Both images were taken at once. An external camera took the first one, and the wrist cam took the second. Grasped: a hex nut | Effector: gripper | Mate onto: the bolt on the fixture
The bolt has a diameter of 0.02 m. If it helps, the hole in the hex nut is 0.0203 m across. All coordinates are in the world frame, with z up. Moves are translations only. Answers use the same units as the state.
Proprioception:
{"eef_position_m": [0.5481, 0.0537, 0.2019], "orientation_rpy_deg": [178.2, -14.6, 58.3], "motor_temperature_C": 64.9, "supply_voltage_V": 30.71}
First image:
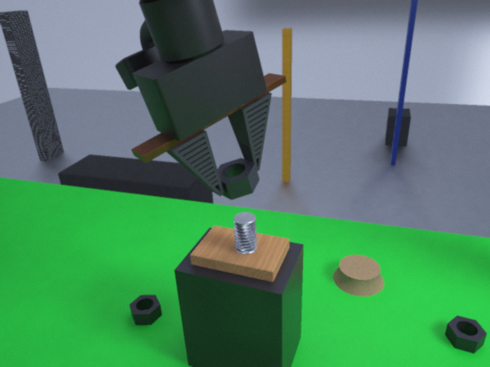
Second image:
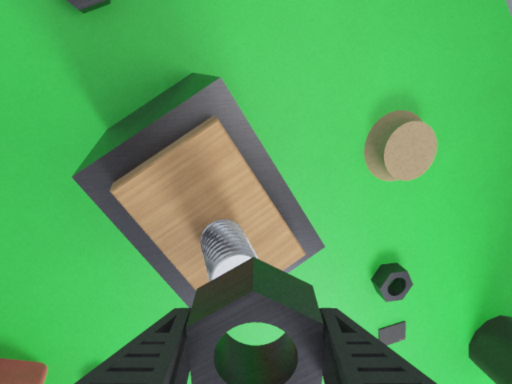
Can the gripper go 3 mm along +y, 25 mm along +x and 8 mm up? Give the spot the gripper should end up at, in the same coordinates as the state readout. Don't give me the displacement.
[0.5731, 0.0567, 0.2099]
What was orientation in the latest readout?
[178.2, -14.6, 58.3]
